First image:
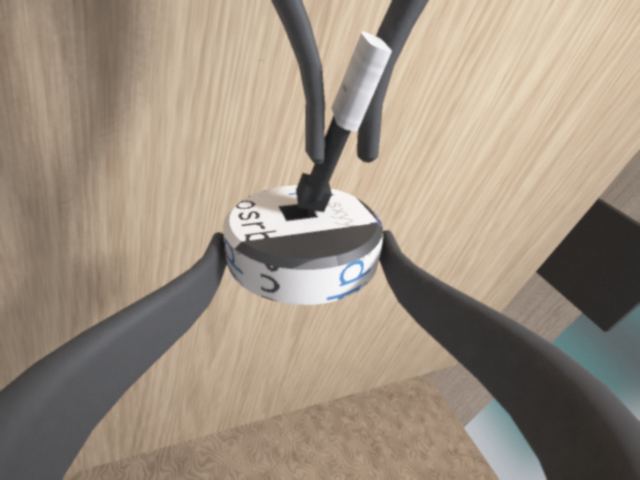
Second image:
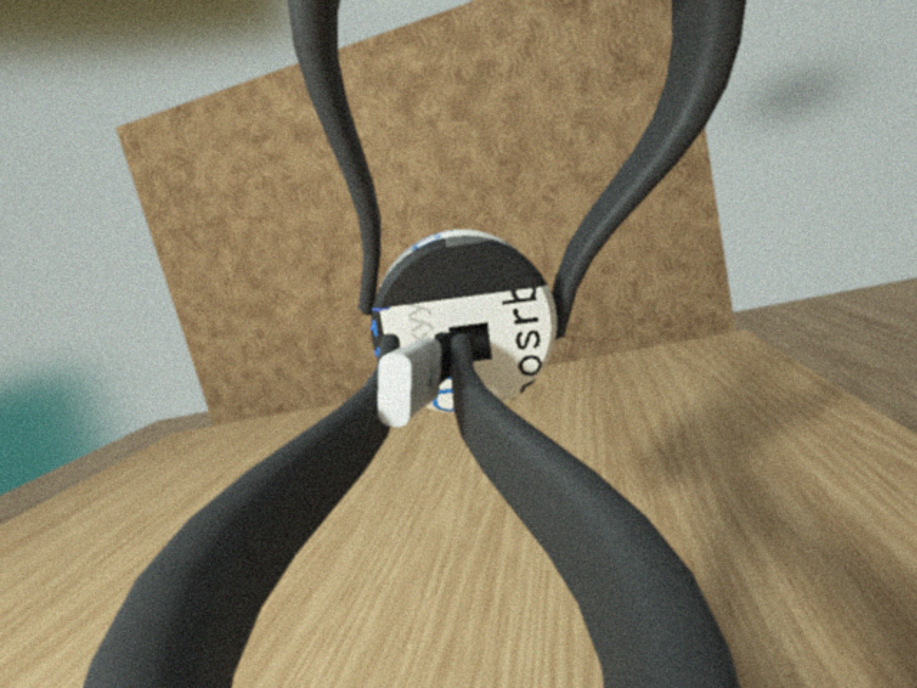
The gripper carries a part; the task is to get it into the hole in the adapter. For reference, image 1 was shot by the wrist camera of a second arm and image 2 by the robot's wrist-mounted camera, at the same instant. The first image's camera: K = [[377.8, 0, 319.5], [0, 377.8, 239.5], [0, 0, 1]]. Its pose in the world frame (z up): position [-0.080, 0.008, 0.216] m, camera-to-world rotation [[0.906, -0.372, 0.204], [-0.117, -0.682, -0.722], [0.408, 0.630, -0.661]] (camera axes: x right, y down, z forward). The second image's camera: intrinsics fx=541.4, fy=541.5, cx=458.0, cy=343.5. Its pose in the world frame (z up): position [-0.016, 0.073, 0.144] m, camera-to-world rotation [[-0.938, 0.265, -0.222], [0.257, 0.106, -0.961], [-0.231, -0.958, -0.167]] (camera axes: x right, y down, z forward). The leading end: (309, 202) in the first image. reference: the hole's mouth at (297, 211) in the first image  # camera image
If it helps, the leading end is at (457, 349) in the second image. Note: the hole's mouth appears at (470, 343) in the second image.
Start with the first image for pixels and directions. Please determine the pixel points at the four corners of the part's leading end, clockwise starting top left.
(295, 192), (319, 197), (323, 212), (298, 207)
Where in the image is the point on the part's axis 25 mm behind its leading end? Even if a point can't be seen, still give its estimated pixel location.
(334, 141)
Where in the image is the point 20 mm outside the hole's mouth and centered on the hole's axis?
(298, 158)
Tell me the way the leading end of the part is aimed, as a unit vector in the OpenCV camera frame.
[-0.34, 0.72, 0.60]
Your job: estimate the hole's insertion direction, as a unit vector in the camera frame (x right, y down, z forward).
[-0.05, 0.84, 0.54]
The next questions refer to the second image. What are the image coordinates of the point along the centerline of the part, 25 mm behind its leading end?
(435, 363)
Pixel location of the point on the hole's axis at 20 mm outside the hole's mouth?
(476, 366)
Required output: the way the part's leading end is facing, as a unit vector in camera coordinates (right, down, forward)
[0.22, -0.14, 0.97]
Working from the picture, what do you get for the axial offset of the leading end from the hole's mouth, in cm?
0.32
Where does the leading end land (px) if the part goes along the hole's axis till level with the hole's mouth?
(456, 345)
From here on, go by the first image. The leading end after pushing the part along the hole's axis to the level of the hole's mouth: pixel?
(309, 210)
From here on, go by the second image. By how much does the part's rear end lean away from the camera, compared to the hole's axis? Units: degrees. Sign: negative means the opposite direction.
-13
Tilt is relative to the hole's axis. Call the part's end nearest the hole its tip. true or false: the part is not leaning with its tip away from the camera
false
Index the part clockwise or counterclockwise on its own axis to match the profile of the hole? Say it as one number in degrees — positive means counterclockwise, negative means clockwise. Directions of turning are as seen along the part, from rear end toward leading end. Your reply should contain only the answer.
+9
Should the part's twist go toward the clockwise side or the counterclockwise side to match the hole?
counterclockwise
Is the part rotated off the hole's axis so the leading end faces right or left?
Right
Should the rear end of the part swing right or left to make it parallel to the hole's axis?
Right
